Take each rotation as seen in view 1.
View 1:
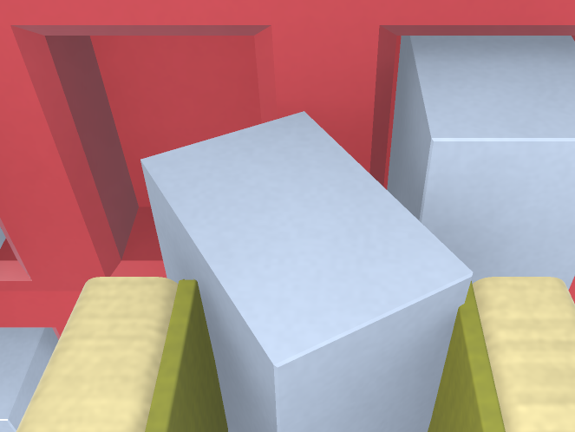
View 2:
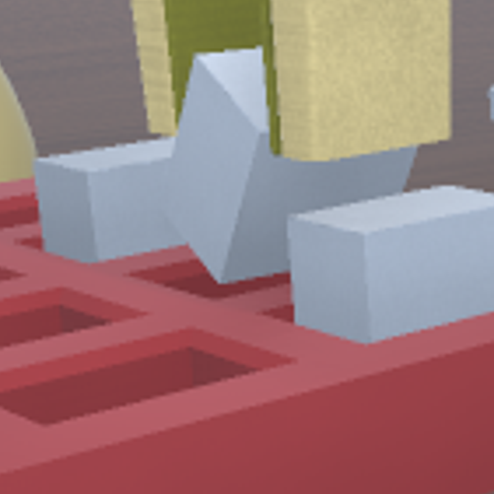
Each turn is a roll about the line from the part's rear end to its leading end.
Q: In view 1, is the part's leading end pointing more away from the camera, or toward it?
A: away
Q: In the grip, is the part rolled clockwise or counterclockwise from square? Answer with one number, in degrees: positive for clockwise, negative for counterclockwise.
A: +2
